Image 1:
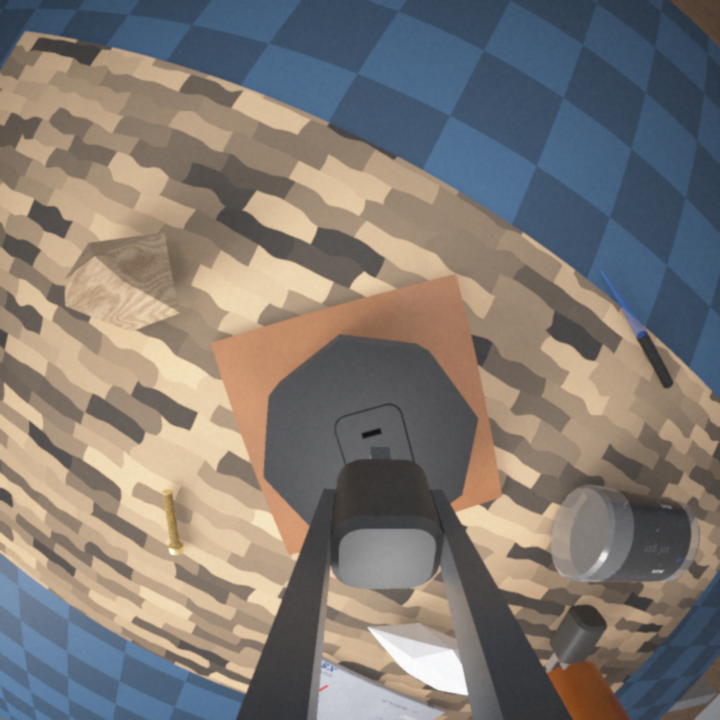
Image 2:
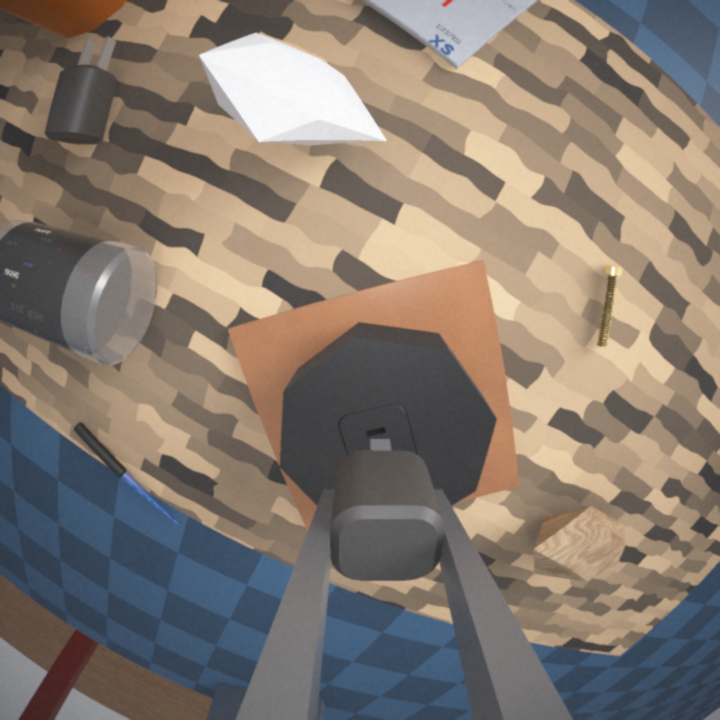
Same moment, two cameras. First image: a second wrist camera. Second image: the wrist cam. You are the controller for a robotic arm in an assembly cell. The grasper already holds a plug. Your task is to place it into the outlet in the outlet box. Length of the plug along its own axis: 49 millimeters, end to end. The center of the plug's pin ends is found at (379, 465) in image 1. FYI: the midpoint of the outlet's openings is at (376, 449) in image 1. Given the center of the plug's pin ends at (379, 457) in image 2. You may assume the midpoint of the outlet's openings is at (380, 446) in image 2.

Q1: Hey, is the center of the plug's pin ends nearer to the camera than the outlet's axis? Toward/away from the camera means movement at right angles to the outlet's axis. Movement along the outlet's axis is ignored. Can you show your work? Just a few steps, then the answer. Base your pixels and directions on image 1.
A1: Image 1: leading end at (379, 465), outlet at (376, 449)
Image 2: leading end at (379, 457), outlet at (380, 446)
Let g be the gap along the axis, d the offset away from image 1's camera, and s the offset to the right in image 1
s ≈ -0.2 mm
In image 1 it looks 5.5 mm out along the axis: 0.37 g + 0.93 d = 5.5
In image 2 it looks 3.7 mm out along the axis: 0.49 g - 0.85 d + 0.18 s = 3.7
Solving: g = 10.6 mm, d = 1.7 mm
Answer: no
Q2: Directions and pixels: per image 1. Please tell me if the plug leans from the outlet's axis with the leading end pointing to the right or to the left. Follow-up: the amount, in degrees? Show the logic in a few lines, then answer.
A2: Leading end at (379, 465)
30 mm back along its center line: (383, 514)
If it were straight, that would be at (388, 507)
The difference has a component of 6.9 px to the left
At about 3.68 px/mm, that's 6.9 / 3.68 = 1.9 mm
Its rear end leans asin(1.9 / 30) = 4° that way, so its leading end points to the right
Answer: 4 deg right
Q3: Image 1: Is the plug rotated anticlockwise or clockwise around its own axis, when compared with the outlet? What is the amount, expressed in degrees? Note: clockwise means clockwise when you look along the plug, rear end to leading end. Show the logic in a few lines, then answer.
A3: Across its leading end, its midline runs from (369, 465) to (388, 465)
Matched to the outlet, that would run from (370, 467) to (388, 462)
So it's rolled about 16° clockwise
Answer: 16 deg clockwise
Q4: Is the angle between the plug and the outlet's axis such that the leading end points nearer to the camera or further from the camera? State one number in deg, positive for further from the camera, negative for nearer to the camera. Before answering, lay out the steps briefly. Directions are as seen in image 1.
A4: Leading end at (379, 465)
30 mm back along its center line: (383, 514)
If it were straight, that would be at (388, 507)
The difference has a component of 5.9 px further from the camera
At about 3.1 px/mm, that's 5.9 / 3.1 = 1.9 mm
Its rear end leans asin(1.9 / 30) = 4° that way, so its leading end points nearer to the camera
Answer: -4
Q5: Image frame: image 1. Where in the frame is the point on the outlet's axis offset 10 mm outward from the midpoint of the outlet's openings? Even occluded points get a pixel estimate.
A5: (378, 459)
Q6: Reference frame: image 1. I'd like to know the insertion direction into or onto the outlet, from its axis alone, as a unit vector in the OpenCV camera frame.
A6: [-0.04, -0.15, 0.99]
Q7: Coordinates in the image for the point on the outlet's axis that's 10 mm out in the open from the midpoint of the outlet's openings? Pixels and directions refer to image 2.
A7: (379, 461)
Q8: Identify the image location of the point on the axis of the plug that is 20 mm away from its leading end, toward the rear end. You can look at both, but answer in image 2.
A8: (382, 487)
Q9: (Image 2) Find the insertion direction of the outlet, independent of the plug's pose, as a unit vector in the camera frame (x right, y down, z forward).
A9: [0.05, -0.29, 0.95]
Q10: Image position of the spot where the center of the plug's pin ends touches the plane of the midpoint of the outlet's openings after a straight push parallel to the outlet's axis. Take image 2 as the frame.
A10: (379, 442)
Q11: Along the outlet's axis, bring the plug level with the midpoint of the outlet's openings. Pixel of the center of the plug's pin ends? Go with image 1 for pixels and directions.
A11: (376, 453)
